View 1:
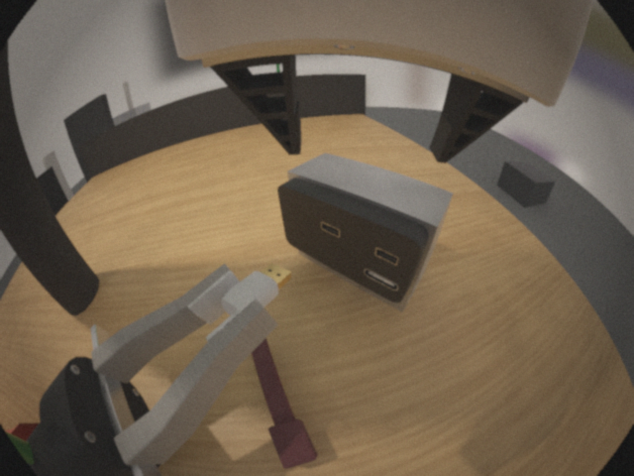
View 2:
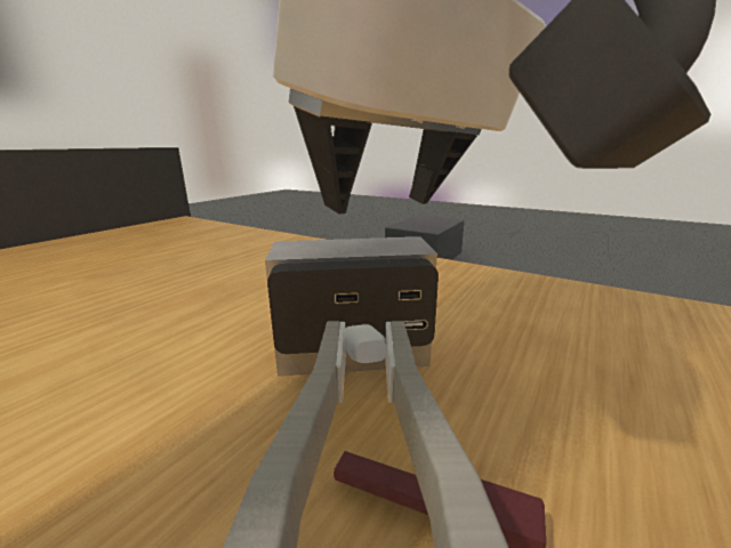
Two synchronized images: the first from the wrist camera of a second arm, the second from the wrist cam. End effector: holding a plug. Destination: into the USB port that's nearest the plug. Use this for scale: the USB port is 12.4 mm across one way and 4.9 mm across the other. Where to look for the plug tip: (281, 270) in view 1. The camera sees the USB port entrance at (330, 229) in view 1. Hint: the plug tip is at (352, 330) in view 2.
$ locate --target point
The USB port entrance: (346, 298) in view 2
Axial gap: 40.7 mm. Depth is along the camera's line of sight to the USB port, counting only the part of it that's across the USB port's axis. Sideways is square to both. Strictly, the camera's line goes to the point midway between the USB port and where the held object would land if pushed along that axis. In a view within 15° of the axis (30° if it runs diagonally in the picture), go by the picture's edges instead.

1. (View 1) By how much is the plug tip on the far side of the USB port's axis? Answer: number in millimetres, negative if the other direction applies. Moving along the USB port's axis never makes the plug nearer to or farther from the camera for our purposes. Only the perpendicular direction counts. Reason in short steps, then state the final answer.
View 1: tip at (281, 270), USB port at (330, 229)
View 2: tip at (352, 330), USB port at (346, 298)
Let g be the gap along the axis, d the offset away from view 1's camera, and s the offset downward in view 1
s ≈ -0.3 mm
In view 1 it looks 31.2 mm out along the axis: 0.79 g + 0.61 d = 31.2
In view 2 it looks 0.8 mm across the axis (right is positive): -0.66 d + 0.75 s = 0.8
Solving: g = 40.7 mm, d = -1.6 mm
=> -1.6

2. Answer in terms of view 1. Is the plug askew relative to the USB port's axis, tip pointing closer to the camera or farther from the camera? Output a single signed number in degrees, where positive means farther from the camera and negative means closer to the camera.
+18

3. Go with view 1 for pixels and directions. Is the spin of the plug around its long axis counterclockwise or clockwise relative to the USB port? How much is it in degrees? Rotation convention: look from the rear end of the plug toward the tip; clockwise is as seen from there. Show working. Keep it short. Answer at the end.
Across its tip, its midline runs from (272, 266) to (291, 275)
Matched to the USB port, that would run from (272, 266) to (291, 275)
So it's rolled about 0°
=> 0°
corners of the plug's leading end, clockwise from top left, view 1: (272, 262), (291, 271), (291, 278), (272, 269)
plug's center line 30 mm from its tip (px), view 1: (238, 305)
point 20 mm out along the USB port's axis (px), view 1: (308, 248)
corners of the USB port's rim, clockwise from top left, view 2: (335, 294), (357, 293), (357, 301), (335, 302)
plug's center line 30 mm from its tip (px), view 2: (368, 348)
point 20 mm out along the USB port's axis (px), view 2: (348, 313)
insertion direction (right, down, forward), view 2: [-0.10, -0.34, 0.93]
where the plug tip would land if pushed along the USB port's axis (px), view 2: (347, 295)
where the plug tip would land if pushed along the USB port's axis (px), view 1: (331, 228)

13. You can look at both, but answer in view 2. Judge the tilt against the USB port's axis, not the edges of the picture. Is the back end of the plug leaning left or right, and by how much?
Right, 11°

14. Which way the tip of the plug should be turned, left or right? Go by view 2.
It should be turned to the right.
